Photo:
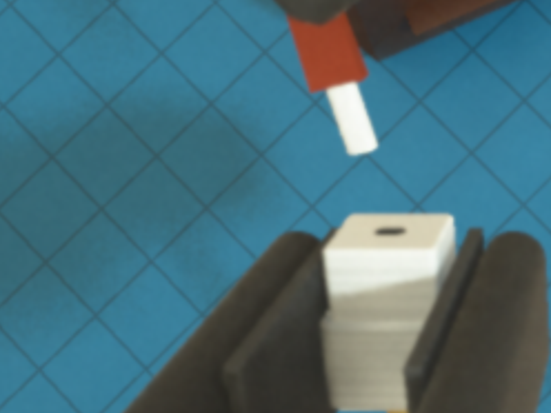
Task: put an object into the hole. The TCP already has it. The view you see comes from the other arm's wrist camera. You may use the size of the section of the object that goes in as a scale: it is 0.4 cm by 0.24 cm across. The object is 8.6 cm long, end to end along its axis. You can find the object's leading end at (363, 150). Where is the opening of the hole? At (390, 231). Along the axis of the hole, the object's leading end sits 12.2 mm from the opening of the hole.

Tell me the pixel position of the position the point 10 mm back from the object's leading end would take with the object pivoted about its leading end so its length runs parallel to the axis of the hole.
(356, 78)
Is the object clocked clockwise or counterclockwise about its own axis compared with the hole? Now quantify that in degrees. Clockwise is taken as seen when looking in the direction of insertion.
Unclear from this view: somewhere between 14° clockwise and 20° counterclockwise. I'd look again from closer, or from another side.
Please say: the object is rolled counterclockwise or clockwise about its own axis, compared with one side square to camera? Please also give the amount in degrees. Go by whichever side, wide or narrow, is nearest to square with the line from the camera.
Can't tell exactly from this view: somewhere between 34° clockwise and 0°. A closer look or another angle would help.
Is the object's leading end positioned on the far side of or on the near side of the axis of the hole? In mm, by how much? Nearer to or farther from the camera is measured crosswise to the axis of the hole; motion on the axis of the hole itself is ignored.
0 mm
